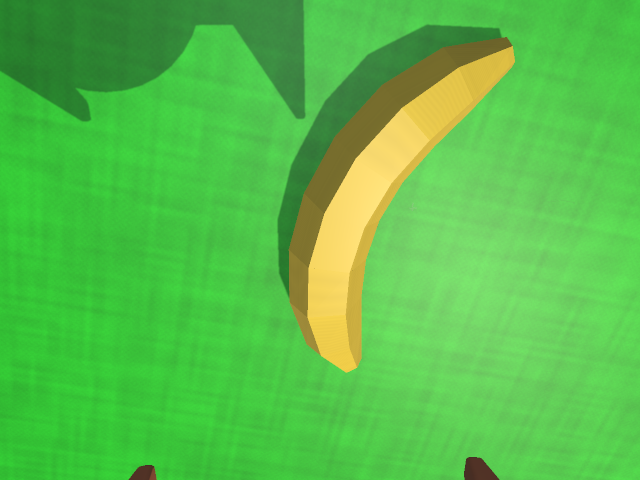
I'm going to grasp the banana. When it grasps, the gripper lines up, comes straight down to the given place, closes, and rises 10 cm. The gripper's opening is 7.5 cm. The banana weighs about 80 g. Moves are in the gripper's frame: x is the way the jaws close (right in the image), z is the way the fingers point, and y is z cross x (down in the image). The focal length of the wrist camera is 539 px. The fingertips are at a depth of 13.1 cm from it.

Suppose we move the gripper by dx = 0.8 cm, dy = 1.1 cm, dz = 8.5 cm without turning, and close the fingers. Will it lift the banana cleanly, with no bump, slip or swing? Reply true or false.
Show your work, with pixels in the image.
Open fingertips: [234, 319] and [424, 315]
Their height above the table: 3.2 cm
Way in: clear.
Between the pads: nothing. They close 0.5 cm short of it.
Answer: false

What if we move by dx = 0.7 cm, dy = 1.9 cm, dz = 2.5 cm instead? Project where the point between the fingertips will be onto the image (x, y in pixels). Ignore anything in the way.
[336, 450]

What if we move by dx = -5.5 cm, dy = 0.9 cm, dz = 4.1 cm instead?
[137, 392]

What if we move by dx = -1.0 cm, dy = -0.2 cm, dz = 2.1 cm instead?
[275, 406]
